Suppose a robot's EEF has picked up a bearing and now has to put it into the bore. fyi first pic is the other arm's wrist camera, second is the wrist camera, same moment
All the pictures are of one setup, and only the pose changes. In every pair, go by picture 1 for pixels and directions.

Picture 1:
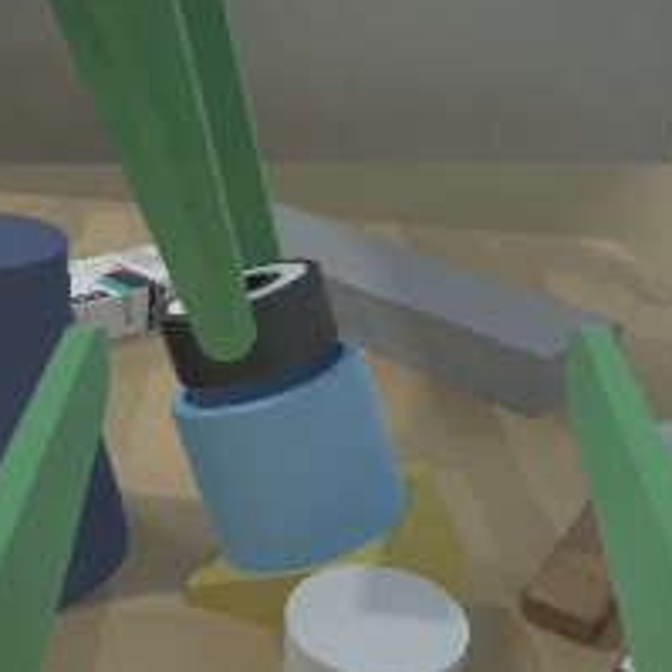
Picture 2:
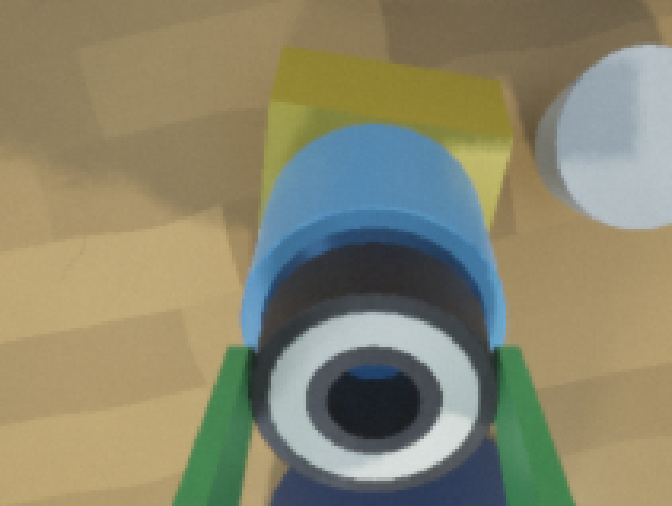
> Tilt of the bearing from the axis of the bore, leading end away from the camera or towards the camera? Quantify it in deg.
0.0 degrees

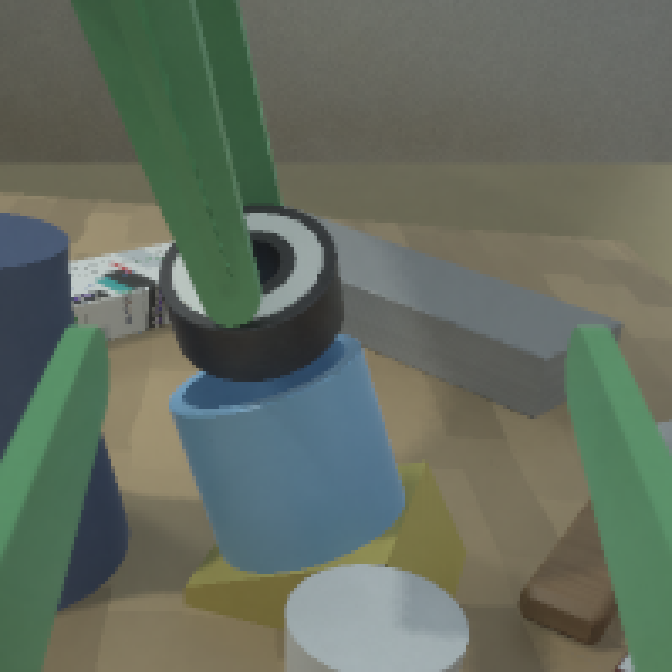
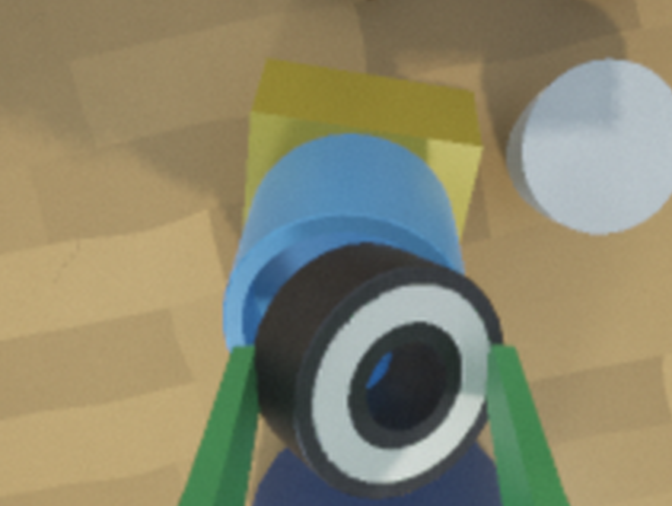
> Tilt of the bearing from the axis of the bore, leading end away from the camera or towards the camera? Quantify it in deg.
Away, 32.7 degrees

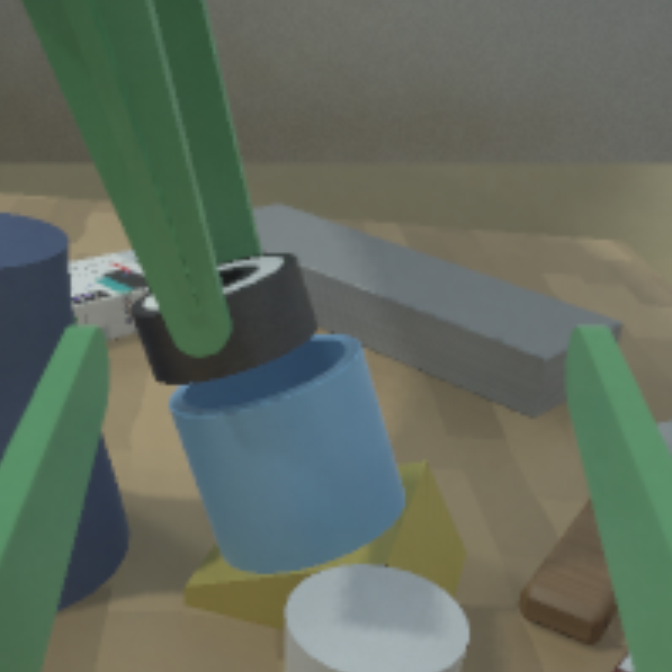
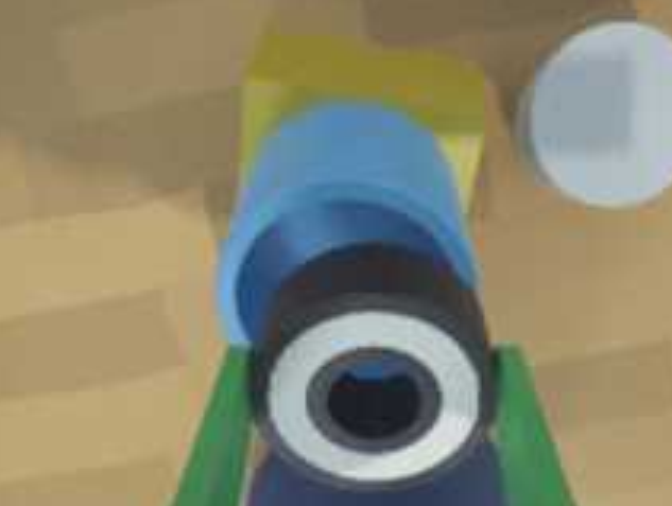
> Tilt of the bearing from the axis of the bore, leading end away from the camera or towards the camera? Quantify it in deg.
0.0 degrees
